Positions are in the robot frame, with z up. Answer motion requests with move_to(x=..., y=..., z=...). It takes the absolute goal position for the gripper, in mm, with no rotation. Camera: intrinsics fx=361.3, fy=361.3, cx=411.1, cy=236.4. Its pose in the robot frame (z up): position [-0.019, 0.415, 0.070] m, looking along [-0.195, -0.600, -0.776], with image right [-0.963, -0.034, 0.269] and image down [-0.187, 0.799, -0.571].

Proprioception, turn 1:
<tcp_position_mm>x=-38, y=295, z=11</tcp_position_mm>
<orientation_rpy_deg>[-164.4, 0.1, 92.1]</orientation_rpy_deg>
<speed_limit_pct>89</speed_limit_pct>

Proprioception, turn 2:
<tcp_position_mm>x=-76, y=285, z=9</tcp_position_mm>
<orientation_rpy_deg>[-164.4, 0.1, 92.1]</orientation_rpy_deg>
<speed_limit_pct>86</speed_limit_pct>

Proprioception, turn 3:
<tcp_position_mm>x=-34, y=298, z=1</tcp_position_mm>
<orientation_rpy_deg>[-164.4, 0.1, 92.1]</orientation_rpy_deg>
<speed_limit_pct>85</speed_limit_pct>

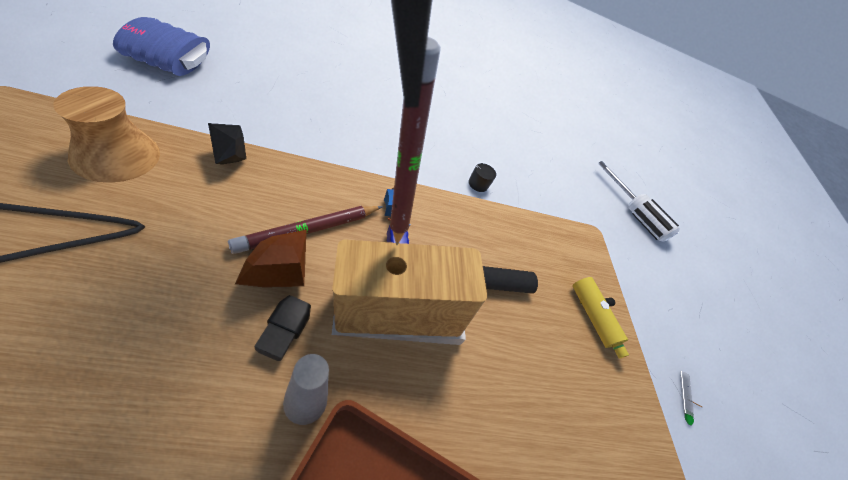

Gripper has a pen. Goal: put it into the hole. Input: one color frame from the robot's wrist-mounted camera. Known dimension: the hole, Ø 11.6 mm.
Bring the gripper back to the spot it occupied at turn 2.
move_to(x=-76, y=285, z=9)
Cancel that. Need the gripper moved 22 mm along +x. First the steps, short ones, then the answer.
Now at x=-34, y=298, z=1
Move by x=22, y=0, z=0
x: -34 + 22 = -12
y: 298 + 0 = 298
z: 1 + 0 = 1
Answer: move_to(x=-12, y=298, z=1)
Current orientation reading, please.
[-164.4, 0.1, 92.1]
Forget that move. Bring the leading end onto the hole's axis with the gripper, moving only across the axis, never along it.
move_to(x=-35, y=311, z=1)
